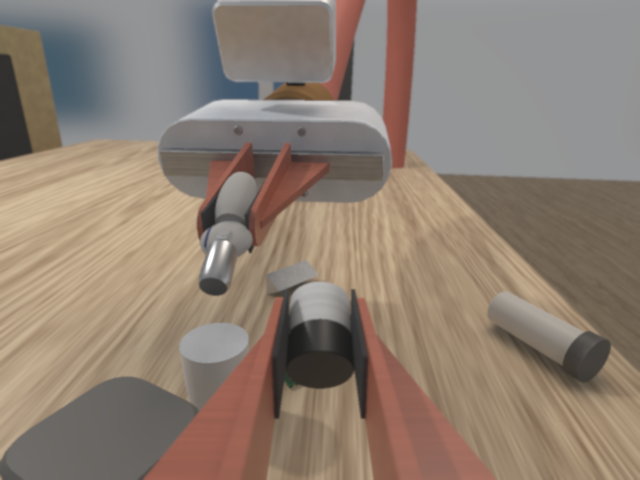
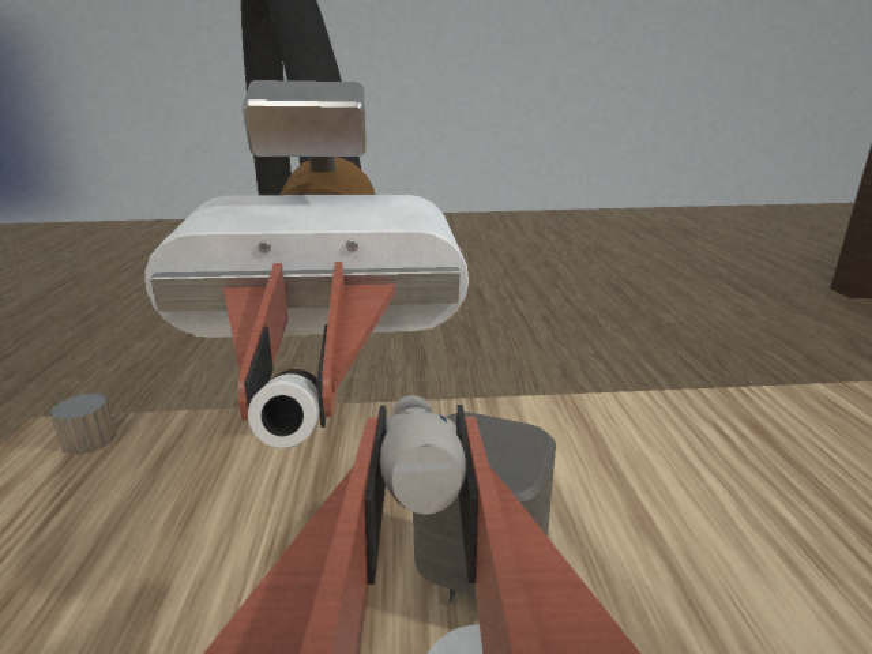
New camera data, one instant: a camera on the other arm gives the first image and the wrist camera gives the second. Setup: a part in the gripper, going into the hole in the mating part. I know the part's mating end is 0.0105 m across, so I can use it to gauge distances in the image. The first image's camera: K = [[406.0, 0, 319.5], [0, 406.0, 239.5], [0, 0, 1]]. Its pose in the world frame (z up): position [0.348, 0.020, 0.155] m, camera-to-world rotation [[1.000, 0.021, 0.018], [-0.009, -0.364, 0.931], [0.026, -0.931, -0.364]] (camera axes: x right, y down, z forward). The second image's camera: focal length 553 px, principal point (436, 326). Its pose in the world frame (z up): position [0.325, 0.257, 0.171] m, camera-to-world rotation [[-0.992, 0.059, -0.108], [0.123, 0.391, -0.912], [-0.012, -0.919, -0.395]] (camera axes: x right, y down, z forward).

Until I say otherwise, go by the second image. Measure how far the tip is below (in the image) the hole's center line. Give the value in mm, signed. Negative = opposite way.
-0.8

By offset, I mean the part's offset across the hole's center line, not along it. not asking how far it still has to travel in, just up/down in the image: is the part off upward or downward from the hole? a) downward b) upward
b

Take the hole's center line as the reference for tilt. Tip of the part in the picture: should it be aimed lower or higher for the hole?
higher

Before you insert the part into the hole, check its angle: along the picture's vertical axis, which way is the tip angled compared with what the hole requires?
Down

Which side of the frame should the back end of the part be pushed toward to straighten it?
Right
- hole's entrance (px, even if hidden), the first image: (319, 301)
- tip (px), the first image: (213, 287)
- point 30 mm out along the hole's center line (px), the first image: (319, 238)
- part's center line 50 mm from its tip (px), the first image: (240, 192)
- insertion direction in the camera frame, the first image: [0.00, 0.64, -0.76]
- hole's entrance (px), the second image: (282, 415)
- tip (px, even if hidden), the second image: (411, 414)
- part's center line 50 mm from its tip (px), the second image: (424, 467)
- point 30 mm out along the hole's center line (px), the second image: (259, 449)
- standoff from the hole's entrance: 5.9 mm
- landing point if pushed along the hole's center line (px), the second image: (410, 409)
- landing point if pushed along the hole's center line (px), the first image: (209, 301)

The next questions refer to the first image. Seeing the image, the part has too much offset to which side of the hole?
The left

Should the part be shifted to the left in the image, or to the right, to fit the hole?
It should be shifted to the right.
